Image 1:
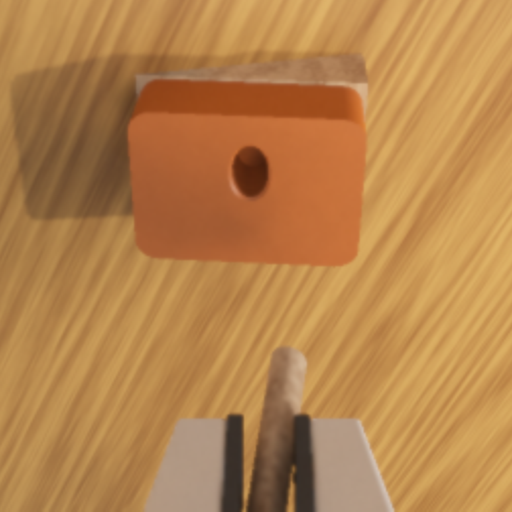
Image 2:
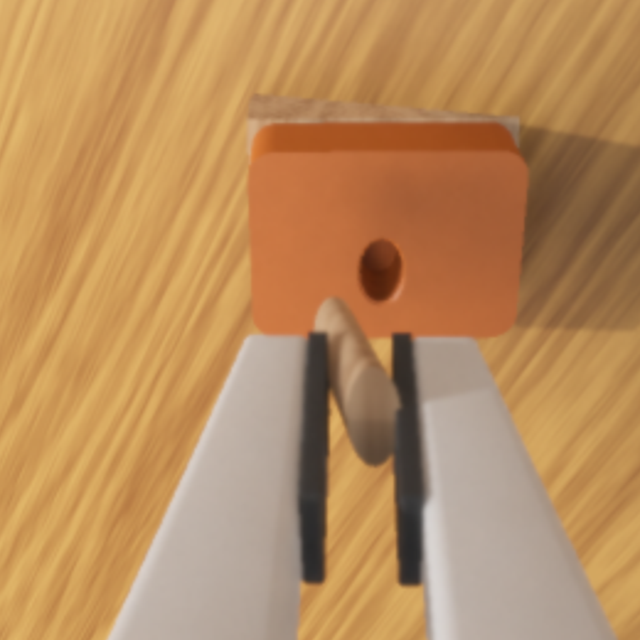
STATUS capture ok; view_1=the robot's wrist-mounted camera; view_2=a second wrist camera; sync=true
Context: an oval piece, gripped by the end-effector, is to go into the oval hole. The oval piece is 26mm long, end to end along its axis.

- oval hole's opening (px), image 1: [249, 173]
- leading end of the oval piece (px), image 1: [288, 360]
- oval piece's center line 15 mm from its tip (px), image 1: [272, 470]
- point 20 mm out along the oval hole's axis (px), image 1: [241, 252]
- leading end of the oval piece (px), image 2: [335, 336]
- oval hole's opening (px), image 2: [381, 272]
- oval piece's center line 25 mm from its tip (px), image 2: [371, 413]
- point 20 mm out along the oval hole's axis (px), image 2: [391, 348]
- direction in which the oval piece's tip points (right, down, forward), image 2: [-0.11, -0.07, 0.99]
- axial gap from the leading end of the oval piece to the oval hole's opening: 31.4 mm
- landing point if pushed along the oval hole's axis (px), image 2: [330, 216]
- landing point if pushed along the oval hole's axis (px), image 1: [292, 219]
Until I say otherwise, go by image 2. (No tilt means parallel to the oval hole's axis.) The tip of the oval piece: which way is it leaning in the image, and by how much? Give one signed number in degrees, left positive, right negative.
8.6°
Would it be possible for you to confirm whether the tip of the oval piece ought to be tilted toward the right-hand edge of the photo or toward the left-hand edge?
It ought to be tilted toward the right-hand edge.
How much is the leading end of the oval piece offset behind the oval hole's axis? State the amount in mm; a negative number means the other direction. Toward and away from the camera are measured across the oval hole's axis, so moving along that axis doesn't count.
-11.0
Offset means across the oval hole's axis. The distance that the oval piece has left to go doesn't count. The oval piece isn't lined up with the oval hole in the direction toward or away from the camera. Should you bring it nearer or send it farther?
Farther
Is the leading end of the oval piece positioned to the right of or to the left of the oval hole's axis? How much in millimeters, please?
left, 7.3 mm
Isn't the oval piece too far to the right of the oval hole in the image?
No
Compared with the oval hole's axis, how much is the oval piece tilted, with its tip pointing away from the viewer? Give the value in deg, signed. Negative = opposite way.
17.5
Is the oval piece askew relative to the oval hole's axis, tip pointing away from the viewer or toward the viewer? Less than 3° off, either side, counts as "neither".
away
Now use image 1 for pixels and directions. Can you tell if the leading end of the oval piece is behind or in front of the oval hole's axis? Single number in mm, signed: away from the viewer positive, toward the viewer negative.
10.1
